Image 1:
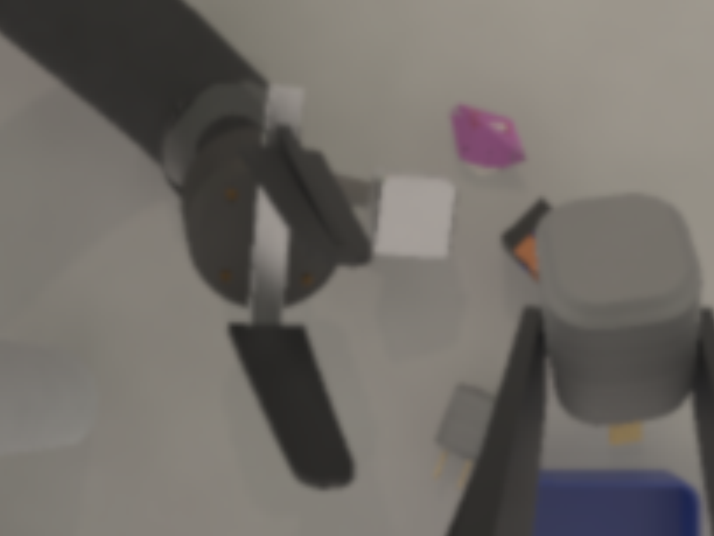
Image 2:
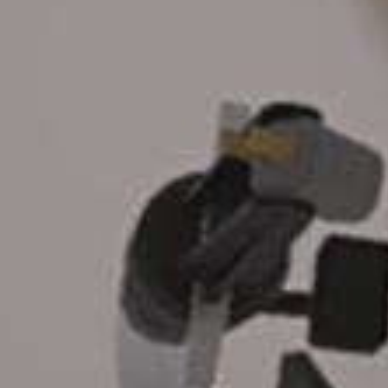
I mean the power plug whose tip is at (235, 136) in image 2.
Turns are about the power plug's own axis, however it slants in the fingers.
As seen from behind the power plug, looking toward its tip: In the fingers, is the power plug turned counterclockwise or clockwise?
Counterclockwise
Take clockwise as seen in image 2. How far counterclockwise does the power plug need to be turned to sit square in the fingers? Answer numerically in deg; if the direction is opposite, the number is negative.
9.8
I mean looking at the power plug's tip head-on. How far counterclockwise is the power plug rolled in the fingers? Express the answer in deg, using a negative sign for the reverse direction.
-9.8
